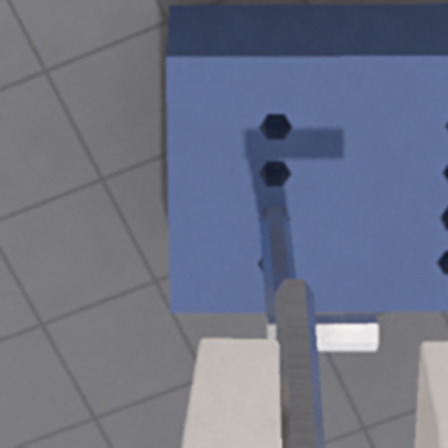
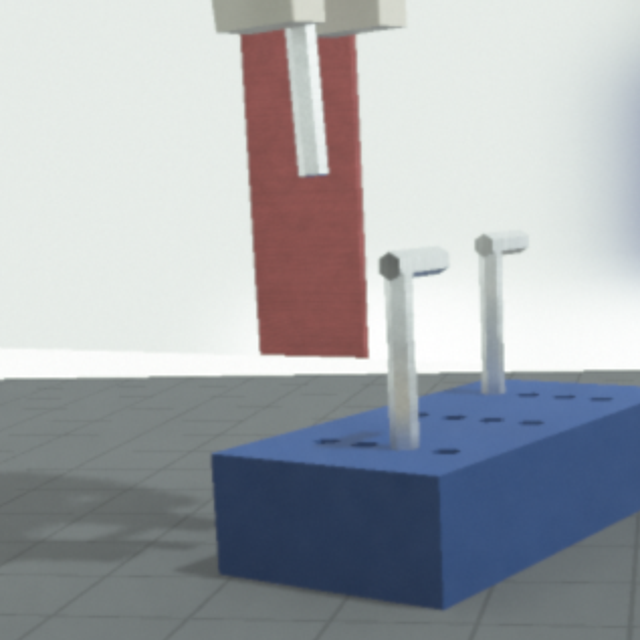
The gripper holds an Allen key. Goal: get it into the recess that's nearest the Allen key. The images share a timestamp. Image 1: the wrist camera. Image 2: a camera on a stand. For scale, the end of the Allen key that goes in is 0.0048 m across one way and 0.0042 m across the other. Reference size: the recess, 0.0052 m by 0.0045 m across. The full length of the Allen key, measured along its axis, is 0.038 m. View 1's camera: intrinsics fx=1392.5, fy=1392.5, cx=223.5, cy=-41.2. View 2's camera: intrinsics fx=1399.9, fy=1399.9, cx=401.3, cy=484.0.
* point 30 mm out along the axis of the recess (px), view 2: (317, 265)
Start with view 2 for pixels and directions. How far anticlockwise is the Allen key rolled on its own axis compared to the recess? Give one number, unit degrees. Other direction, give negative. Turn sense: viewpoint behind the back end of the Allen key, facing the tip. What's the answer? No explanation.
0.0
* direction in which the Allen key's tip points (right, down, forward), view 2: [0.08, 0.97, 0.23]
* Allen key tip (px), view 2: (313, 176)
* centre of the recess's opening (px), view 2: (326, 441)
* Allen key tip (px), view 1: (294, 292)
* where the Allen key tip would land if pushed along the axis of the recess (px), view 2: (327, 441)
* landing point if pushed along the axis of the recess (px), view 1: (276, 127)
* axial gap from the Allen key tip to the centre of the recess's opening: 44.7 mm
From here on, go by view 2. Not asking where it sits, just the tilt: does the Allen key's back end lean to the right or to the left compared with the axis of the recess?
left
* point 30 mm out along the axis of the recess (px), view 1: (286, 229)
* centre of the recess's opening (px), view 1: (275, 127)
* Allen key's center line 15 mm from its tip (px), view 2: (305, 82)
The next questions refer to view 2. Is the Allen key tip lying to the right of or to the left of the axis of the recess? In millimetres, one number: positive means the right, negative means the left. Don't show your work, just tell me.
0.1
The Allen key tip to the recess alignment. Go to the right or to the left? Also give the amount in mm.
0.1 mm left
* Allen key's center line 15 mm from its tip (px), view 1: (297, 364)
